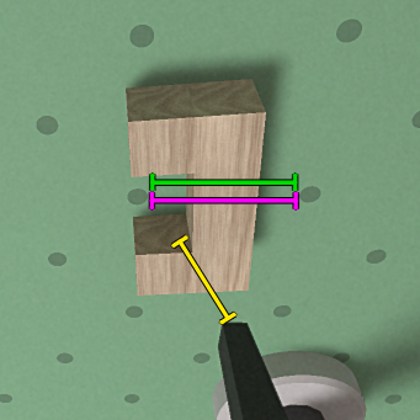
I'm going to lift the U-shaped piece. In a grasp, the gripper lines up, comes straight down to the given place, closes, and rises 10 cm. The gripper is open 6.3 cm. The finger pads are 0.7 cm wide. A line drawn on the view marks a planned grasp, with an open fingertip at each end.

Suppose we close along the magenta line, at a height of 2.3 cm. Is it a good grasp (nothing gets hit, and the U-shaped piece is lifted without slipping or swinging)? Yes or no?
Yes
